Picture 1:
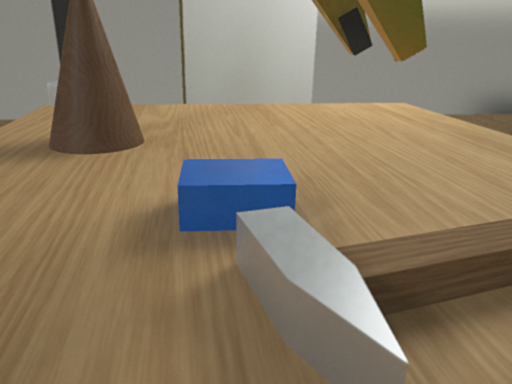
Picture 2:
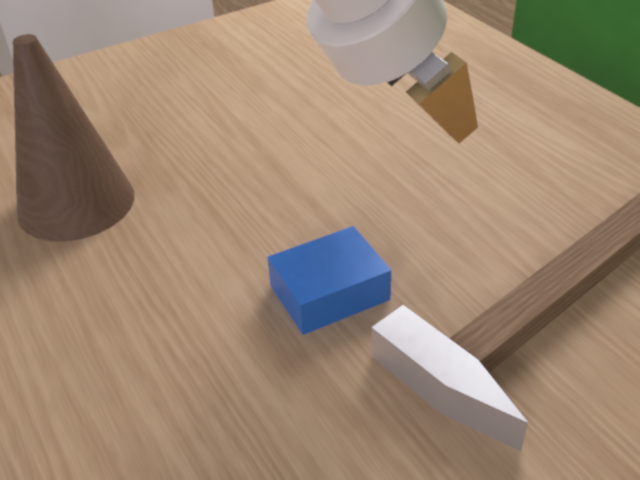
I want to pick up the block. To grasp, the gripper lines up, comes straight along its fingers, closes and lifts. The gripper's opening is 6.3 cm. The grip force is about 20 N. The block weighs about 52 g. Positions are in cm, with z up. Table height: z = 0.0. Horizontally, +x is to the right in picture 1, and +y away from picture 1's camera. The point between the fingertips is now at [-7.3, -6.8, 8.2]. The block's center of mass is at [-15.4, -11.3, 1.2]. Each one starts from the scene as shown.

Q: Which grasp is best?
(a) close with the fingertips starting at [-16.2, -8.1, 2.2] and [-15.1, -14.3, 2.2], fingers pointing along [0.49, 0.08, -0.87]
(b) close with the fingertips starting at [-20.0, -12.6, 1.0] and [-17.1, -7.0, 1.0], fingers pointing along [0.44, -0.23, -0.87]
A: (a)

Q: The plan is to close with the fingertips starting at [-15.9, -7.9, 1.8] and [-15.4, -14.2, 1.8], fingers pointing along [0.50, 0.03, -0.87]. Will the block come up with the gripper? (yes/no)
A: yes

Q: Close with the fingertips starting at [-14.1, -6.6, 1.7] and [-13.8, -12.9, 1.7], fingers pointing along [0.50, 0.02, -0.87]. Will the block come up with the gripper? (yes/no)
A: no

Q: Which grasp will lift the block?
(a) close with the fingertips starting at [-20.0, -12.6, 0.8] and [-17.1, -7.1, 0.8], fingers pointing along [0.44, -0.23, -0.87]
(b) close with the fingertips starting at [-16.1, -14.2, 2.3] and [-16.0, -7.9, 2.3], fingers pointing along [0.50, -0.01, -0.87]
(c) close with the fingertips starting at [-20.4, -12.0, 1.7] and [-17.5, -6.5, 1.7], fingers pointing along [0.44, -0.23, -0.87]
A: (b)

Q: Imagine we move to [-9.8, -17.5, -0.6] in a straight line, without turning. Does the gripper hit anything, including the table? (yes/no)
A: yes

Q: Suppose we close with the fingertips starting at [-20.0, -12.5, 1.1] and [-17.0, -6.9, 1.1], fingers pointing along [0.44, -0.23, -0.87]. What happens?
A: It slips out as the fingers close.
